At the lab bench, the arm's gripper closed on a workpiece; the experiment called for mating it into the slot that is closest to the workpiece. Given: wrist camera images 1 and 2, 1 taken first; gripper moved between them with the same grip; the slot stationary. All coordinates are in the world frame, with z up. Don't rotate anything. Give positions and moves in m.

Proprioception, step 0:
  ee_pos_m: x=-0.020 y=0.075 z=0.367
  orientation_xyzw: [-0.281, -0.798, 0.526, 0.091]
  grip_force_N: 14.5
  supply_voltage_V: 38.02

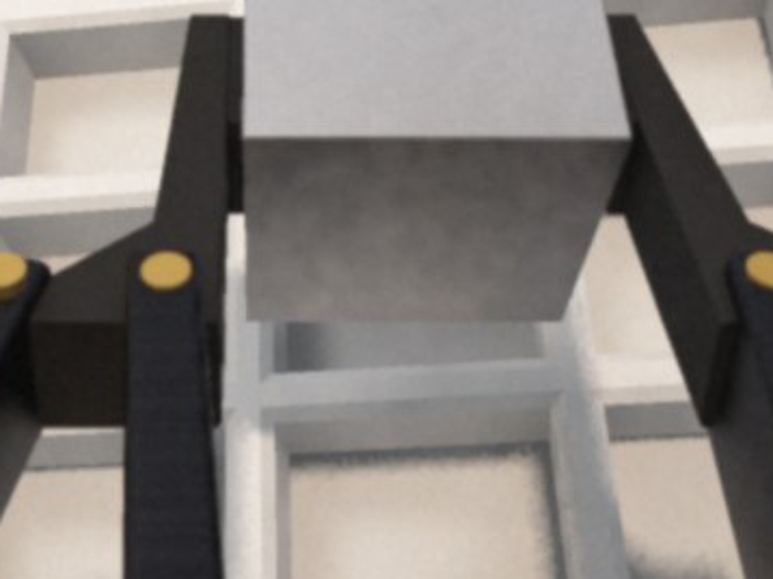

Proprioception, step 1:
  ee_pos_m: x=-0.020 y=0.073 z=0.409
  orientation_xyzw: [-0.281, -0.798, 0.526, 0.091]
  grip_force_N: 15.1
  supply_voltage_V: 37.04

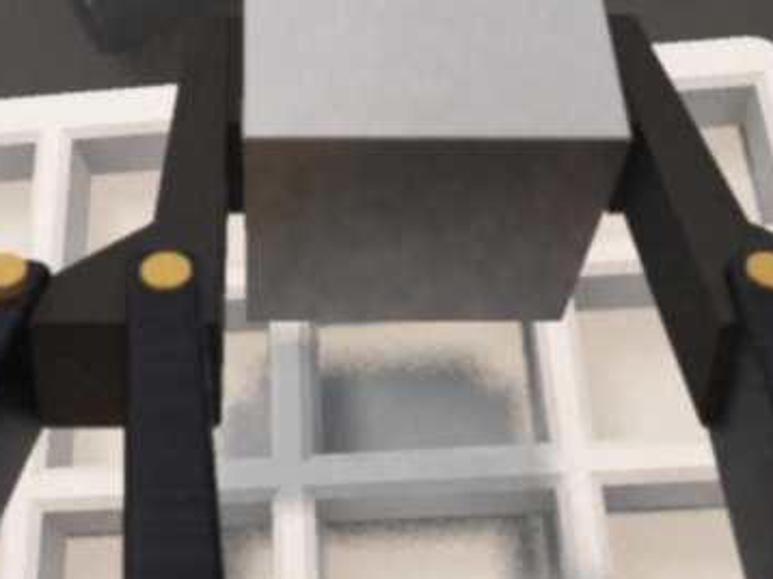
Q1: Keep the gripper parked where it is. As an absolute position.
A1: x=-0.020 y=0.073 z=0.409
